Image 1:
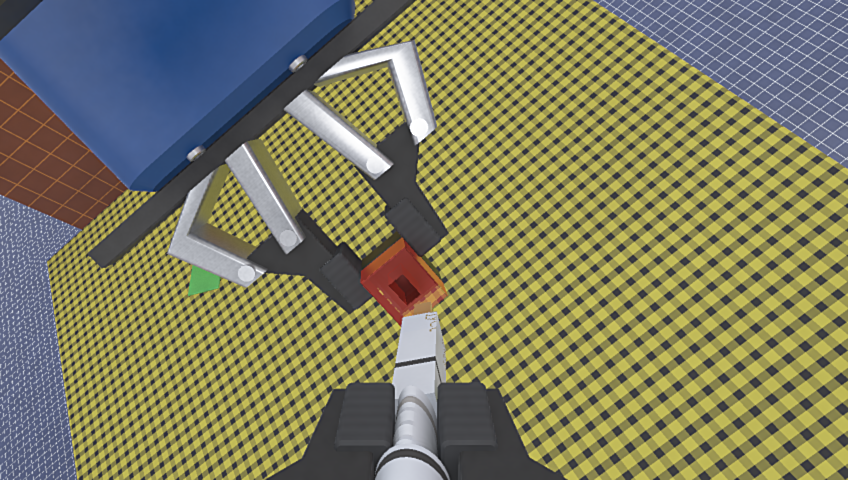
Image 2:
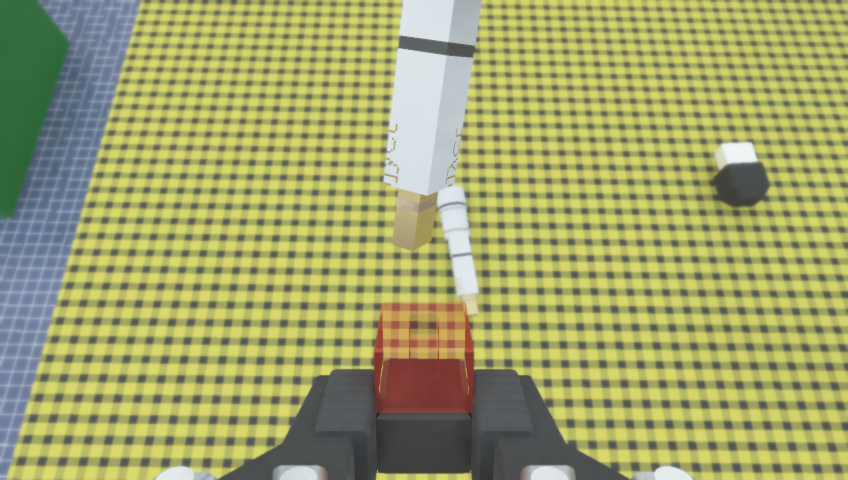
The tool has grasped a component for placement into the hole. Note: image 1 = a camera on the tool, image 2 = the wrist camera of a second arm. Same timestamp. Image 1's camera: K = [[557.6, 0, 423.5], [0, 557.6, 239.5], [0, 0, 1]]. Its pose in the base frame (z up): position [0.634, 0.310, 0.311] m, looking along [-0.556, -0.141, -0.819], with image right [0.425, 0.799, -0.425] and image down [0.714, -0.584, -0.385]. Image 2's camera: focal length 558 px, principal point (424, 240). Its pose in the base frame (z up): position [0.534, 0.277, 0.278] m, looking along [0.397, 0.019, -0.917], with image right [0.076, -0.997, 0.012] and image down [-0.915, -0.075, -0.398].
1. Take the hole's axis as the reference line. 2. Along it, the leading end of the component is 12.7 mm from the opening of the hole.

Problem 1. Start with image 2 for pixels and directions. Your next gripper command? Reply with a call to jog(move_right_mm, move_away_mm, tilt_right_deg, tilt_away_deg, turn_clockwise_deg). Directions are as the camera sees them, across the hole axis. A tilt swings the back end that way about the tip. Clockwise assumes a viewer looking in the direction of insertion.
jog(2.0, -4.5, -7, 2, -27)
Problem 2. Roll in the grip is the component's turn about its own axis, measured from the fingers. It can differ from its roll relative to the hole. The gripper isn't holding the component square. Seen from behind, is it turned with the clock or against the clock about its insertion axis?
It's turned against the clock.
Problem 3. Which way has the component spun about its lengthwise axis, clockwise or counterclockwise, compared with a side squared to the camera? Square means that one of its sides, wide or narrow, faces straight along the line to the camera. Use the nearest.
clockwise
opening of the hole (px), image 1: (404, 290)
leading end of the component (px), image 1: (425, 314)
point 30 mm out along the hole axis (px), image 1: (412, 336)
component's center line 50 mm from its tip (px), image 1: (416, 447)
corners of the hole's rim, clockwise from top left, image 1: (388, 285), (402, 273), (420, 294), (406, 305)
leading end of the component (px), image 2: (411, 243)
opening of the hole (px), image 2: (424, 323)
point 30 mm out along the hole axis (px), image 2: (424, 144)
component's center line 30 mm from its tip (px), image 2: (436, 57)
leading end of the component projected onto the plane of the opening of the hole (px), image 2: (412, 311)
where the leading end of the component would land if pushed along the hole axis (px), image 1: (421, 297)
